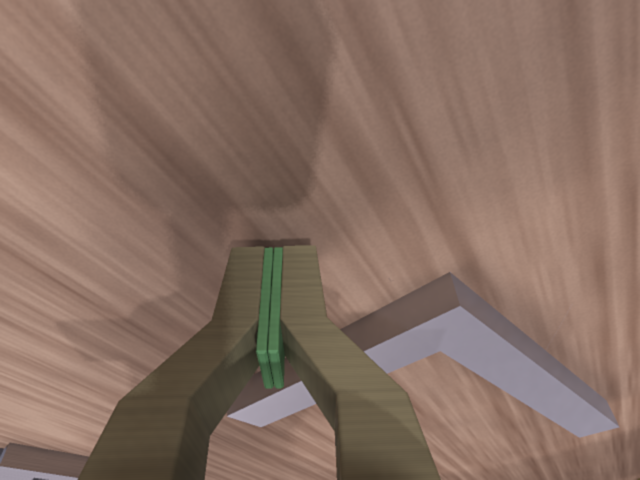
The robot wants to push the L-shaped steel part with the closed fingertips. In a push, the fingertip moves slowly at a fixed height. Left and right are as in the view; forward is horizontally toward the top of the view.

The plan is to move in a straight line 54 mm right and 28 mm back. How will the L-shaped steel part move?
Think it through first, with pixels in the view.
The push goes from (276, 268) to (455, 322).
In the view, it goes mostly right.
The center of mass is at (449, 372).
The push's line passes above the center of mass.
Pushing right, above the center of mass, turns it clockwise.
Answer: It slides, and turns clockwise by about 15° (seen from above).
